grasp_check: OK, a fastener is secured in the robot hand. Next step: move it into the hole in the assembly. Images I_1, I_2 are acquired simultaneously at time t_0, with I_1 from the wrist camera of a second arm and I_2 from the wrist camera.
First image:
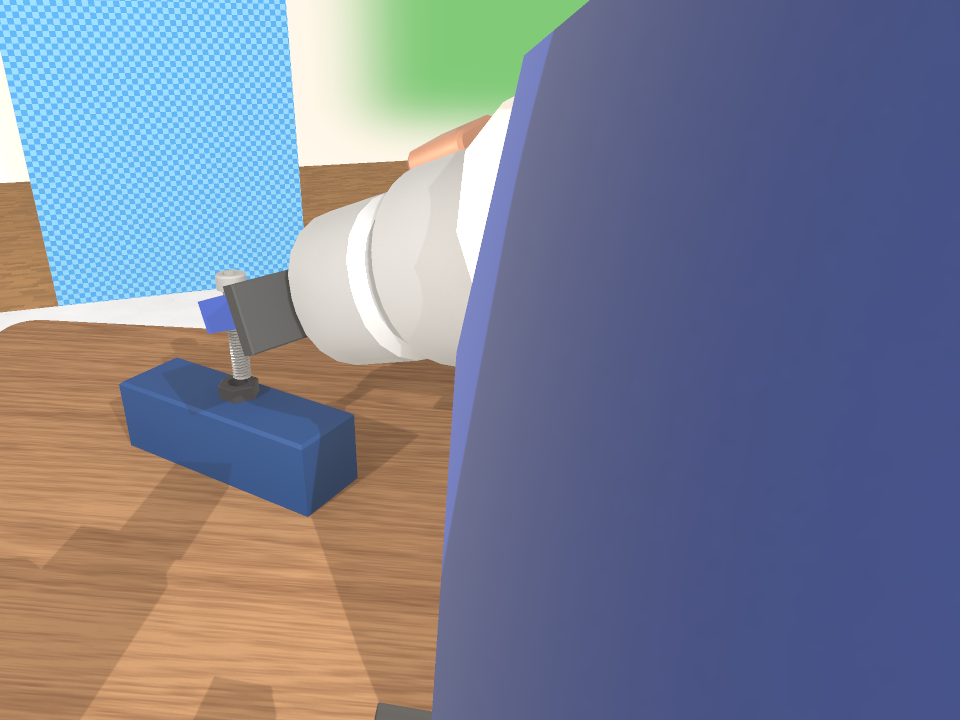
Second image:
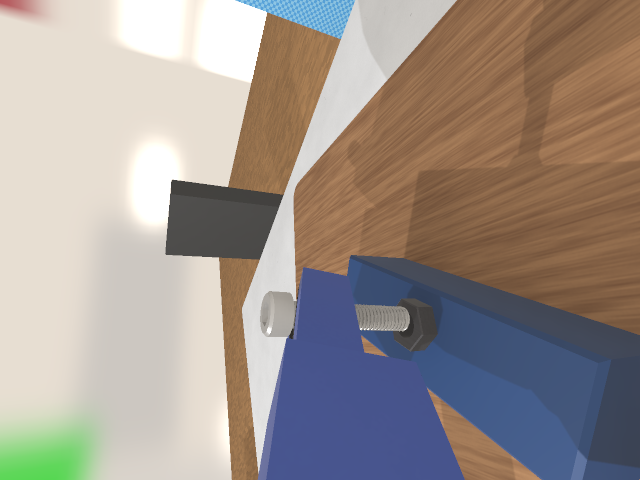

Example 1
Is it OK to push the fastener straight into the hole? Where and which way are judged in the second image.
No. Tilt the fastener's back end 3° down in the image, pivoting on its tip. Move the fastener 2 mm down in the image and 1 mm farther from the camera. Then push it straight in.
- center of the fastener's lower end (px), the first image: (242, 376)
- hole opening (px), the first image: (238, 381)
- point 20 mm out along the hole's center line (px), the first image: (232, 339)
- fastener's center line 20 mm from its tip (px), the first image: (237, 333)
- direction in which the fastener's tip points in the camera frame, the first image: [-0.01, 0.93, 0.37]
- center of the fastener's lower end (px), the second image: (402, 318)
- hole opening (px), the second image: (404, 324)
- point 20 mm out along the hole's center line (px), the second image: (353, 326)
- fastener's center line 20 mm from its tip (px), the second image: (349, 316)
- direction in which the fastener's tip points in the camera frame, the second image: [0.91, 0.12, 0.39]
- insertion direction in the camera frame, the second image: [0.91, 0.07, 0.42]
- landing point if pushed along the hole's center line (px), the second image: (407, 318)
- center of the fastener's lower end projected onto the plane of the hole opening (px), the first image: (242, 380)
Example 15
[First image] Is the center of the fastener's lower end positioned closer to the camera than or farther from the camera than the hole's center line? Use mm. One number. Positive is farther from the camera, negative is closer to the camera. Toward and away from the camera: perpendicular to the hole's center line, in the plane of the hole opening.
1
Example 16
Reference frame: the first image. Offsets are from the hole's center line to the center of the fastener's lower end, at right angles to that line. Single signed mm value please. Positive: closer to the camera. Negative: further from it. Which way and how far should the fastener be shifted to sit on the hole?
1
